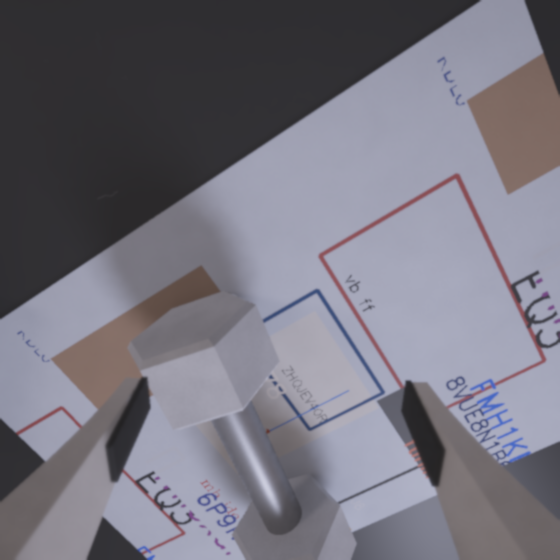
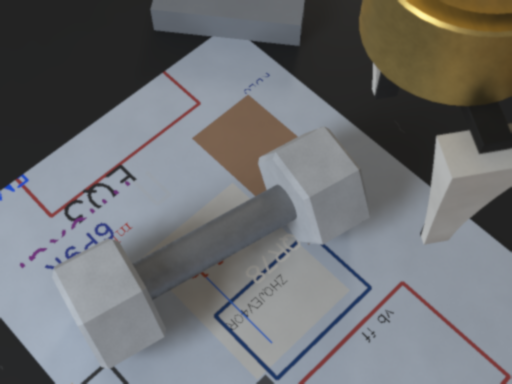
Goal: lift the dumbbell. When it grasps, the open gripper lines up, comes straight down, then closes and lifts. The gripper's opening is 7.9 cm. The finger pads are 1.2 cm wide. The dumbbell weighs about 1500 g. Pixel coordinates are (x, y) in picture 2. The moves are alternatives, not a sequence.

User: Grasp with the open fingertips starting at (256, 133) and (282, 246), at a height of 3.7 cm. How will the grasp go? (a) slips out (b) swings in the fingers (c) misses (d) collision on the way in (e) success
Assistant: a

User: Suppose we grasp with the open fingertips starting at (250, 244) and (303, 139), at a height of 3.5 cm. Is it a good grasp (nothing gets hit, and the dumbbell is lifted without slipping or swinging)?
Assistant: No.
